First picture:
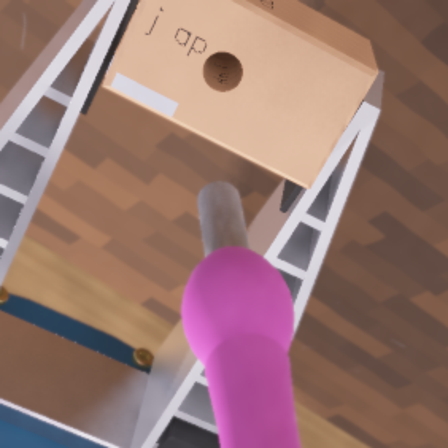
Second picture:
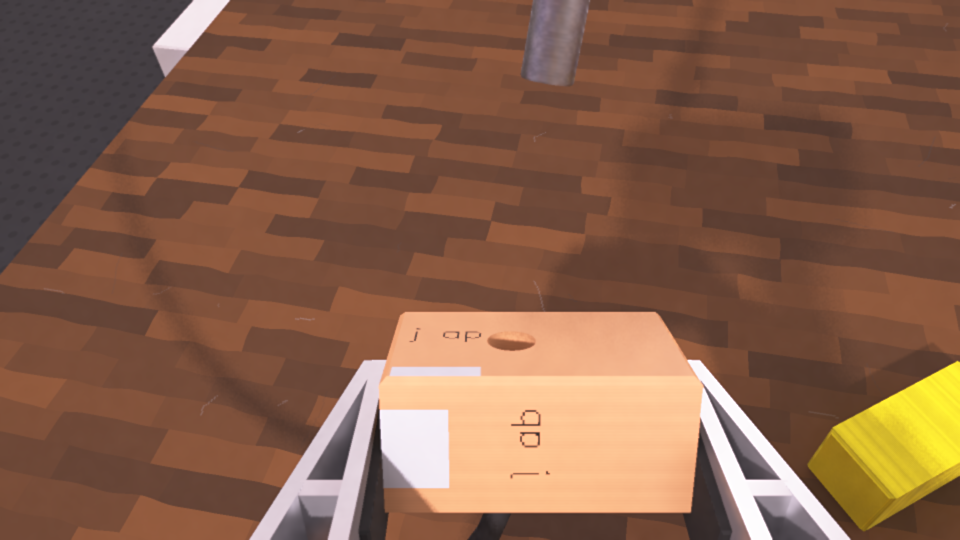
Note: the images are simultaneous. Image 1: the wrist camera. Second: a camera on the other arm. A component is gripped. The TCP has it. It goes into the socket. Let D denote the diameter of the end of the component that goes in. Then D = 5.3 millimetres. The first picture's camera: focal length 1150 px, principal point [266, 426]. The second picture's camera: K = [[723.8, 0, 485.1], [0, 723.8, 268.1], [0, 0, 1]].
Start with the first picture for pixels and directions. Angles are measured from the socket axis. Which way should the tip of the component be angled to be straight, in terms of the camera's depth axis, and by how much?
Away from the camera, 7°
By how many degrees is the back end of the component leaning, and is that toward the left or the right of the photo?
7°, toward the right.
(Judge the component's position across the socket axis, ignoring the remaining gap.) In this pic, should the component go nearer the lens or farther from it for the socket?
Nearer
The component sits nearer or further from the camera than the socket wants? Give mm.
Further, 6.2 mm.
